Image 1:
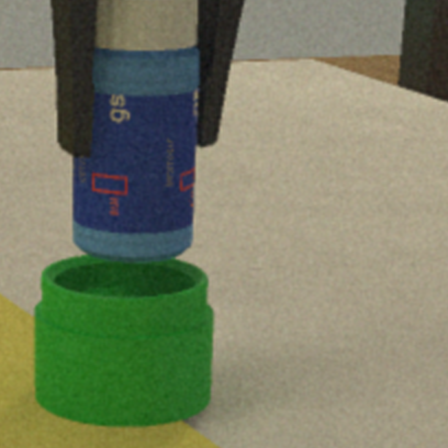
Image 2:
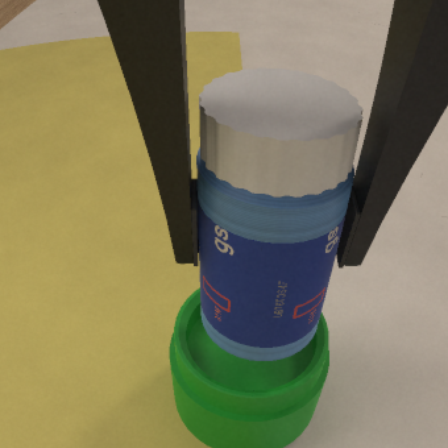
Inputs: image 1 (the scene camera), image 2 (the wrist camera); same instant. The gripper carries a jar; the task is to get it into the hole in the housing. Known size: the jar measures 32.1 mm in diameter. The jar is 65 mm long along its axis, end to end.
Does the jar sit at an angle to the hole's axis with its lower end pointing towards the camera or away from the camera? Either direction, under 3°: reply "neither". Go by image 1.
neither

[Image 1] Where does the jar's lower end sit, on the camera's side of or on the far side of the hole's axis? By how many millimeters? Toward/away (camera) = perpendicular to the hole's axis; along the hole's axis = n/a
Camera's side, 0.5 mm

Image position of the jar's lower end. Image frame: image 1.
(132, 248)

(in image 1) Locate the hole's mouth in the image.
(124, 274)

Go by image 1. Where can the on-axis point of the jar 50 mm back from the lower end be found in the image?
(136, 55)

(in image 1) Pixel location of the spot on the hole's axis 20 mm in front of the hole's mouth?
(126, 200)

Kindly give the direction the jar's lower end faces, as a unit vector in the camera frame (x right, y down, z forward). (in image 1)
[-0.03, 0.91, 0.42]

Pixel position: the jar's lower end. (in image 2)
(259, 316)

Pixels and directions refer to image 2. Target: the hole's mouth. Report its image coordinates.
(252, 329)

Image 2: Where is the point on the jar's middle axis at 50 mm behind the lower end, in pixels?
(275, 165)

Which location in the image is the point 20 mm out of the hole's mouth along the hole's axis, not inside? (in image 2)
(256, 282)

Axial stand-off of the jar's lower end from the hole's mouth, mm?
7.4 mm

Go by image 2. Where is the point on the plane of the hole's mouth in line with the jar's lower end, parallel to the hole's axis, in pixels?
(257, 333)

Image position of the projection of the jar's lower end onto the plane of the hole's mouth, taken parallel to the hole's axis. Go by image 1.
(132, 275)

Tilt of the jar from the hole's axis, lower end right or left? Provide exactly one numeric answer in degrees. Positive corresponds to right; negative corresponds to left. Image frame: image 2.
0.0
